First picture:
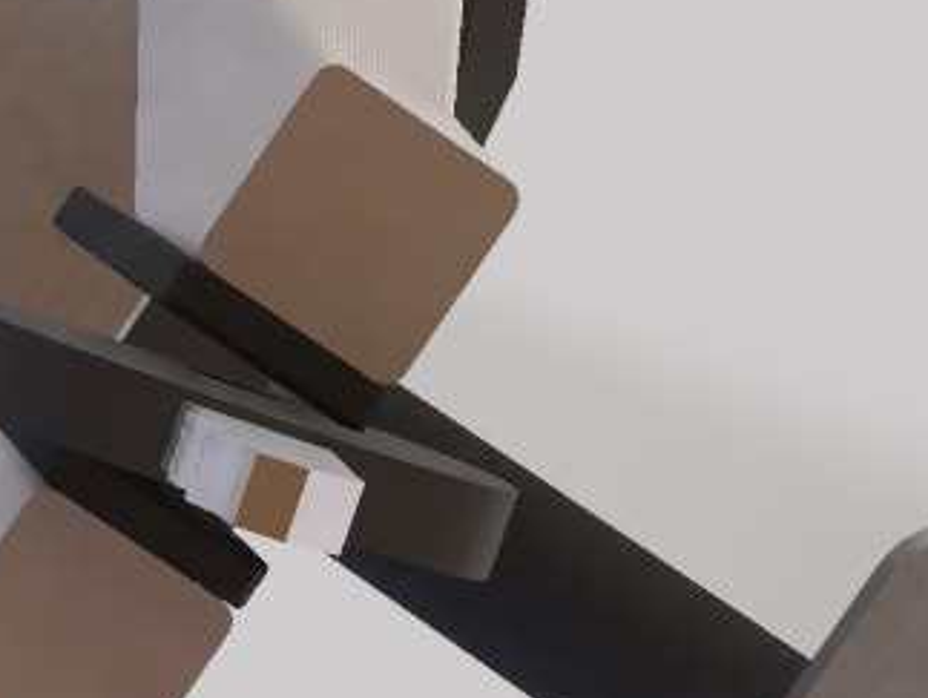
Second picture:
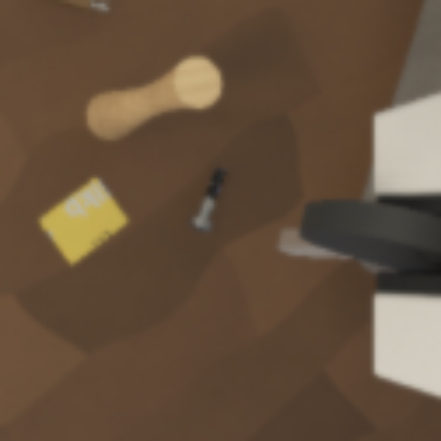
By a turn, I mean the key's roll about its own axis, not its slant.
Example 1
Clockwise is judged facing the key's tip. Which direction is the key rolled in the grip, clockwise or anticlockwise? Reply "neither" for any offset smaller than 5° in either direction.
anticlockwise
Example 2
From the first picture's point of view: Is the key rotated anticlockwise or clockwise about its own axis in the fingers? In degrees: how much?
15° anticlockwise
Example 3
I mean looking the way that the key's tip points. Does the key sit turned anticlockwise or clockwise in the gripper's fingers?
clockwise
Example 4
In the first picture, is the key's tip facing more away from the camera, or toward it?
toward
